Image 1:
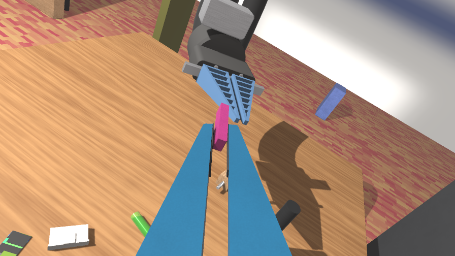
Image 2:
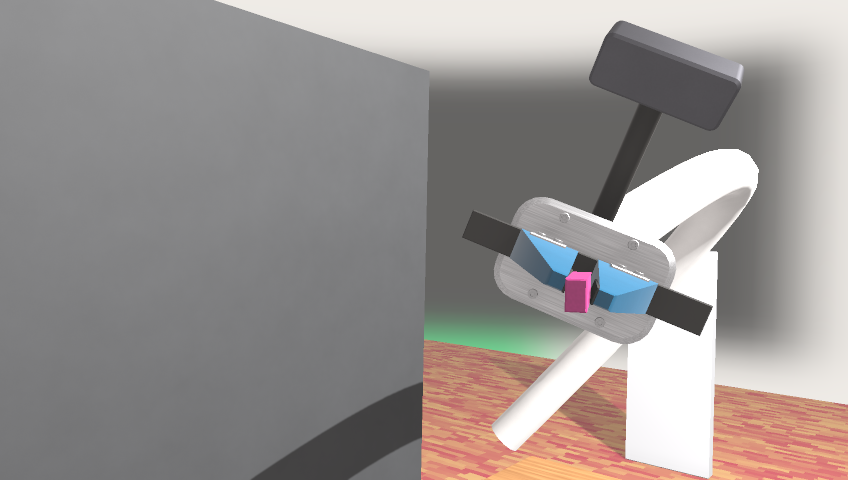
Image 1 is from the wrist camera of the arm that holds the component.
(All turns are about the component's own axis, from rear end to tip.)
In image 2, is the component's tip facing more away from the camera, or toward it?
toward
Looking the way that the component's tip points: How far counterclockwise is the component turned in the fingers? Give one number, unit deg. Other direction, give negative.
-21
